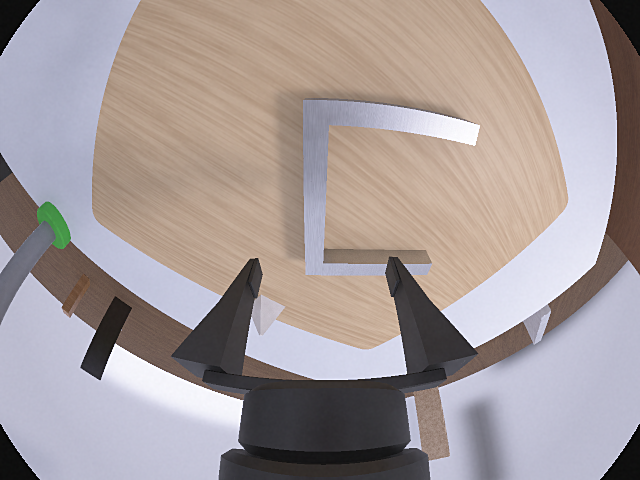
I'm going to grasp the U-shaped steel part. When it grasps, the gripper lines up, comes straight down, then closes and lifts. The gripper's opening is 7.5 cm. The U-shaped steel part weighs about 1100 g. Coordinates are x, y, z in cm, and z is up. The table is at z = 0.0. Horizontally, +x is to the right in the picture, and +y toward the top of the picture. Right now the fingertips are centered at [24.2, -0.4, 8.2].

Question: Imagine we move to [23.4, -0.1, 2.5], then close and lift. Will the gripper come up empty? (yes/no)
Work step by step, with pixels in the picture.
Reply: Open fingertips: [265, 209] and [361, 208]
Their height above the table: 2.5 cm
Way in: clear.
Between the pads: nothing. They close 0.4 cm short of it.
Answer: yes

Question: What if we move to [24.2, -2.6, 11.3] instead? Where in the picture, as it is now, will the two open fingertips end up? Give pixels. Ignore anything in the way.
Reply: [259, 328] and [388, 327]

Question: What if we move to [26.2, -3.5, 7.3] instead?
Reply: [298, 286] and [401, 284]
